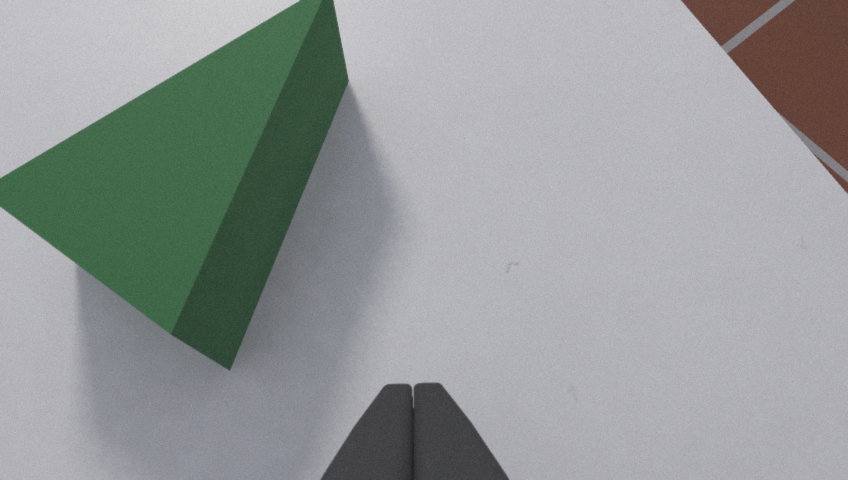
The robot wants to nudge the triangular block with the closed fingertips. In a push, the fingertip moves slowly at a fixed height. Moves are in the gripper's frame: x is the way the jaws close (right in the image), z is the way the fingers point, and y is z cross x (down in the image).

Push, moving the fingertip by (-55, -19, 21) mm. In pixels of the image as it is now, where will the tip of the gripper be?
(130, 276)

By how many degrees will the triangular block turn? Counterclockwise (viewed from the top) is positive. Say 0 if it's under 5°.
-39
